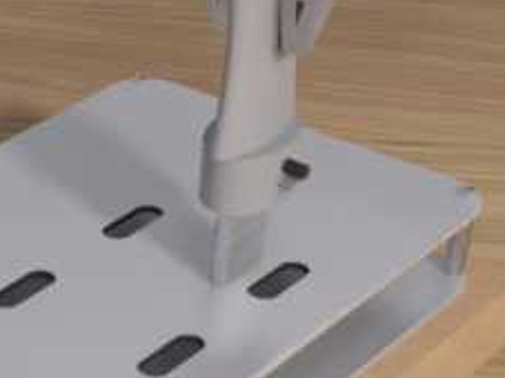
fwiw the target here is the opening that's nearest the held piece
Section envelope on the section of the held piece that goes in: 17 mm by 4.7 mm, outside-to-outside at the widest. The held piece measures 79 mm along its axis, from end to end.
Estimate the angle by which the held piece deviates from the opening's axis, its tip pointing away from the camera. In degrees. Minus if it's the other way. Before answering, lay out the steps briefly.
If it were straight, the held piece would be seen about 60° from end-on
It's seen about 55° from end-on
Its top leans 60 - 55 = 5° toward the camera, so its tip points away from the camera
Answer: 5
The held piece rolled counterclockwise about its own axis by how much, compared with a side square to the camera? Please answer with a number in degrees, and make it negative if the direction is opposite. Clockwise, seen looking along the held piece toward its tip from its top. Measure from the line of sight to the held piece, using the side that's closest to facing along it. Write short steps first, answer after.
Across its tip, its midline runs from (228, 265) to (244, 273)
Square to the camera, that would run from (226, 268) to (246, 270)
So it's rolled about 31° clockwise
Answer: -31
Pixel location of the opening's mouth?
(278, 280)
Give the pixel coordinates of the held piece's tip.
(236, 269)
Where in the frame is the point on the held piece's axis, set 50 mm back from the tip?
(259, 69)
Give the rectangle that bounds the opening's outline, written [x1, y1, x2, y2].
[247, 261, 309, 299]
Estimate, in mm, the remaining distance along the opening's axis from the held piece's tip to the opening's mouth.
0.8 mm
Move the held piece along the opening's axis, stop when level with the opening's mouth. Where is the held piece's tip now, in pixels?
(236, 272)
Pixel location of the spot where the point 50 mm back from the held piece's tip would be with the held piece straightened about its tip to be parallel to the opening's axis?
(259, 60)
